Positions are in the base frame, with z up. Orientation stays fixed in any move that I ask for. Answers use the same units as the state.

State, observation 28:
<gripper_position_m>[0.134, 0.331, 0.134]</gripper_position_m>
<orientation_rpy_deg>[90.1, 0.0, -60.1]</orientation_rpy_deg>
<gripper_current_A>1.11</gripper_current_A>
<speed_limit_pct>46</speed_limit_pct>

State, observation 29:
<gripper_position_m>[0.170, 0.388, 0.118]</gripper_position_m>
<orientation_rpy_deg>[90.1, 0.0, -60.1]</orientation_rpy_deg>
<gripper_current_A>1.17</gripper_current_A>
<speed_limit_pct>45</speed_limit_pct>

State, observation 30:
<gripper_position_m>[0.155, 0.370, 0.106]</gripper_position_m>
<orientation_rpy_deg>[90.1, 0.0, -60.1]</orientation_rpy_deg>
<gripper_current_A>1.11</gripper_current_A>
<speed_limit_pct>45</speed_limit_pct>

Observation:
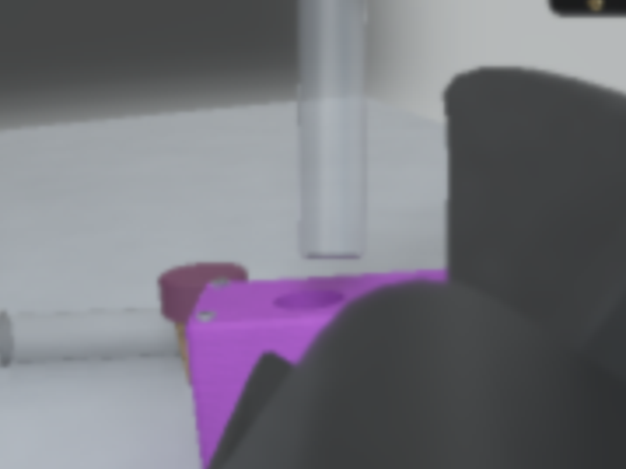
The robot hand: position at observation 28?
[0.134, 0.331, 0.134]

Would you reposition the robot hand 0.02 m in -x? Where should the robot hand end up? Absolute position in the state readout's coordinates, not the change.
[0.135, 0.370, 0.106]
